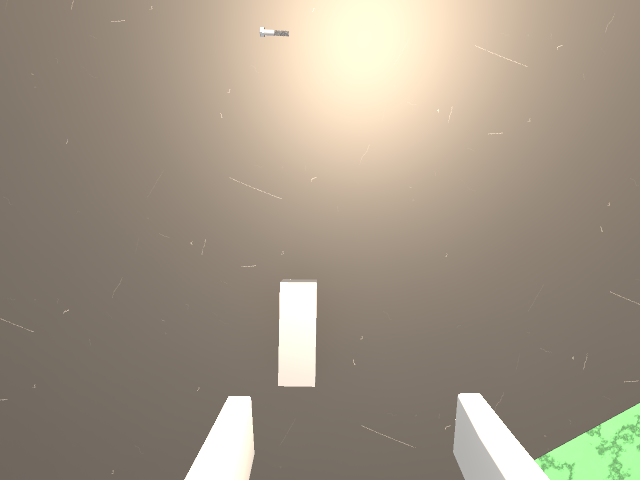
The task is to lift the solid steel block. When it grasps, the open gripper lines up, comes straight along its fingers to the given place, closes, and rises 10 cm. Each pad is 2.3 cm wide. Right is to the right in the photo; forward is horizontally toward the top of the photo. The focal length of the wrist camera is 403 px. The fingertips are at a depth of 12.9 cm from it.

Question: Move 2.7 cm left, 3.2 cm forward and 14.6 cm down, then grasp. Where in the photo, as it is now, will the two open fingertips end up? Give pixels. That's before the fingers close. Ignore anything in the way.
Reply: (249, 284) and (344, 283)

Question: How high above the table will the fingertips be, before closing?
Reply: 2.2 cm

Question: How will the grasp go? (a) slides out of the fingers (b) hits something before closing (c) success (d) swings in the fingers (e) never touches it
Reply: c
